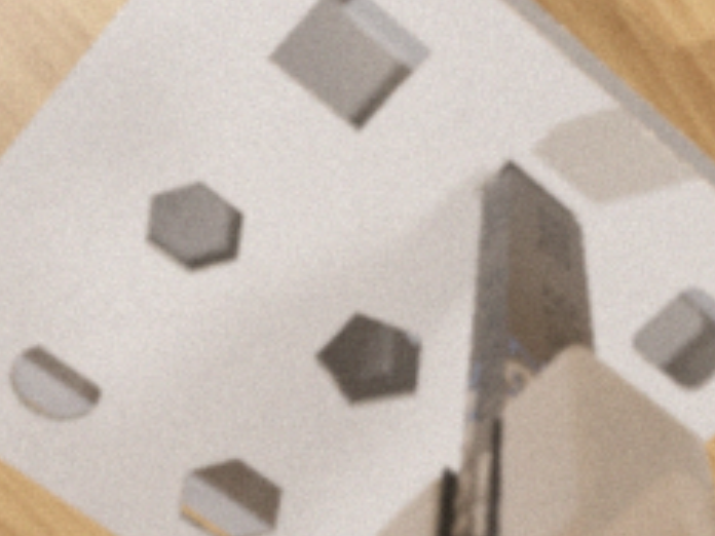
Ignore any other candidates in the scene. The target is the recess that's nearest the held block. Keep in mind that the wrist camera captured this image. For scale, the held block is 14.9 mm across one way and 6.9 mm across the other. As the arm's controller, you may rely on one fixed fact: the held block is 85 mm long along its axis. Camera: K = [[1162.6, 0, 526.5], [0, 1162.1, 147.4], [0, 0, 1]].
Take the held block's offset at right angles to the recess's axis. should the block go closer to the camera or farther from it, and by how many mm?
farther from the camera, 5.0 mm
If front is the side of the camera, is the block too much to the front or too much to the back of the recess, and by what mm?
Too much to the front, 5.0 mm.
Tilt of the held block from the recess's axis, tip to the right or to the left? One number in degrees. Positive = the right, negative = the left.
0
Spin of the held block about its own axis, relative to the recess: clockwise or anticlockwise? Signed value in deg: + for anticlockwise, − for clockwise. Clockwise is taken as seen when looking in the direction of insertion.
1
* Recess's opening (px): (529, 205)
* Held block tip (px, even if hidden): (532, 208)
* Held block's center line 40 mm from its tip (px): (534, 340)
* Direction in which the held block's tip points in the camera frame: [0.00, -0.37, 0.93]
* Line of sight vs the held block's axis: 25°
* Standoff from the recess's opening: 12.1 mm
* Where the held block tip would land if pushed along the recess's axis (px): (531, 178)
